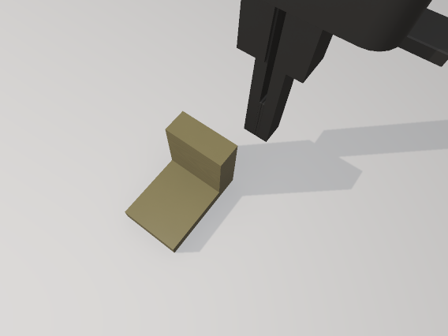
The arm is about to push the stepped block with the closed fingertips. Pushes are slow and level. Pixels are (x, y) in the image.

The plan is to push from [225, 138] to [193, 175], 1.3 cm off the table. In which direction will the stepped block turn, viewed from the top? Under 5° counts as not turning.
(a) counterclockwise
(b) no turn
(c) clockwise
b
